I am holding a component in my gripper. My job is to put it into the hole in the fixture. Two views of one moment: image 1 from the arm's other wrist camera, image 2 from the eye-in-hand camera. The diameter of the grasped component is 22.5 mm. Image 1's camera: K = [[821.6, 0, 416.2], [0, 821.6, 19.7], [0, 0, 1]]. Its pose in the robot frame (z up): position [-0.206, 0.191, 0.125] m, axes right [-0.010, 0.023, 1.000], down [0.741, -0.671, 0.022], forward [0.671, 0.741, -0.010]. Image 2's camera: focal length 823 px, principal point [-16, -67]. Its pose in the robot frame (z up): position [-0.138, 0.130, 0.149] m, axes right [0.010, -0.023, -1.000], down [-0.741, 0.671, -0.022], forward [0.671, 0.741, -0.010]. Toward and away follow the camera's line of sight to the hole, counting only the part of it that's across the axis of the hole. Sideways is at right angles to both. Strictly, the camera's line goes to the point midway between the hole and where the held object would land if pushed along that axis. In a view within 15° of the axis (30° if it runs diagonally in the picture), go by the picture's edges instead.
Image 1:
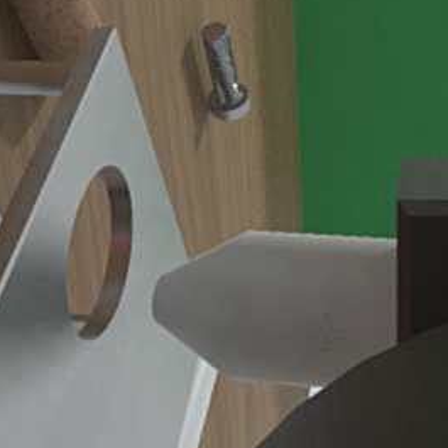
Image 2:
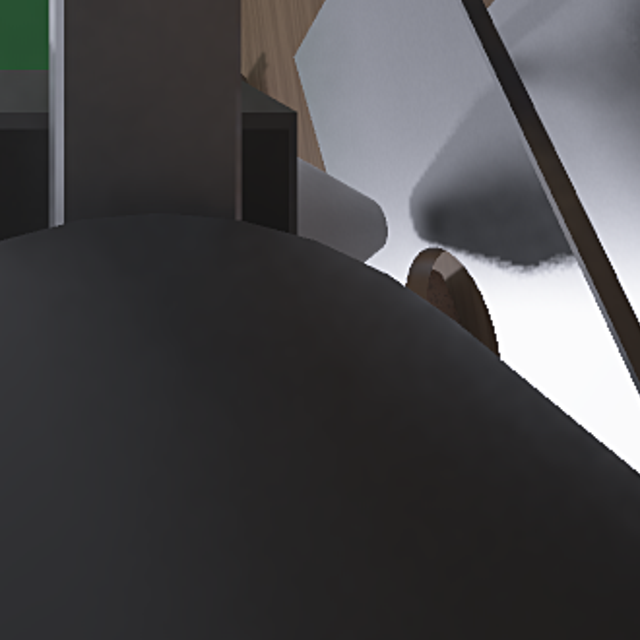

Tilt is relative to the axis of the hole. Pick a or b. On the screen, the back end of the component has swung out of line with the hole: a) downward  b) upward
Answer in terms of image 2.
a
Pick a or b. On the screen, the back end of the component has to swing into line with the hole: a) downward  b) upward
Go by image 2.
b
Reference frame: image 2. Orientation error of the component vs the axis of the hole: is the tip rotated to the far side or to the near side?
Far side
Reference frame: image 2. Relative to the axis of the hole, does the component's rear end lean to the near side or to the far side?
Near side
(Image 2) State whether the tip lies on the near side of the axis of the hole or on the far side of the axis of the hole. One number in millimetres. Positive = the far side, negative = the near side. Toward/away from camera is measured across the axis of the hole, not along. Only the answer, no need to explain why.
8.6
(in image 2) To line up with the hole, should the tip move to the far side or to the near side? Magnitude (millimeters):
8.6 mm to the near side
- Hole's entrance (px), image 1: [102, 250]
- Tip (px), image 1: [162, 297]
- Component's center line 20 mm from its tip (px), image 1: [282, 306]
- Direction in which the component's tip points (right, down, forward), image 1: [-0.99, -0.02, 0.14]
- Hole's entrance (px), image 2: [448, 337]
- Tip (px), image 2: [372, 223]
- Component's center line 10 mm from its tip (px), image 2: [314, 225]
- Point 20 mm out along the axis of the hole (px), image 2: [310, 335]
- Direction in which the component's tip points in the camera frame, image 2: [0.99, 0.02, 0.14]
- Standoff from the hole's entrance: 4.5 mm
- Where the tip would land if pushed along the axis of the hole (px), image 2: [400, 224]
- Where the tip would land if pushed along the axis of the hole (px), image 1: [135, 296]
